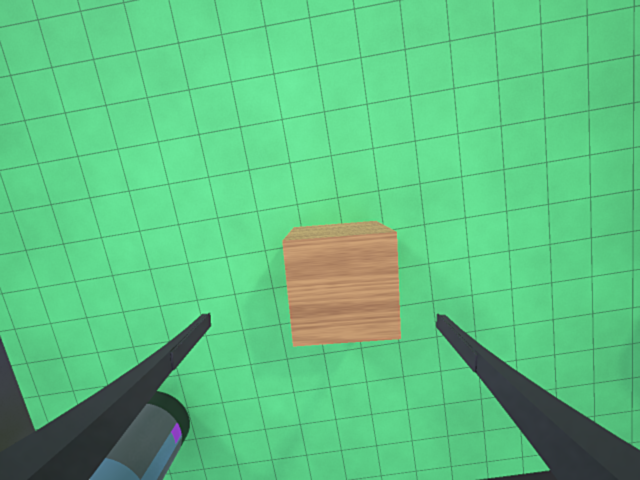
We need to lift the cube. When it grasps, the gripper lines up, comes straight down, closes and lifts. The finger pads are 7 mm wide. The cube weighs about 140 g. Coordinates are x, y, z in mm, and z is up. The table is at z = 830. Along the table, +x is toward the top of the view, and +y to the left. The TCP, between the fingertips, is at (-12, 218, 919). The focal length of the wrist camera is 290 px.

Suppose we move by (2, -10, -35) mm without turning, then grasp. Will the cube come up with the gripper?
Yes.

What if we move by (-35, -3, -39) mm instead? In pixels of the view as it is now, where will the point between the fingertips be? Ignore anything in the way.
(327, 345)

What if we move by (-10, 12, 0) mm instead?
(297, 339)
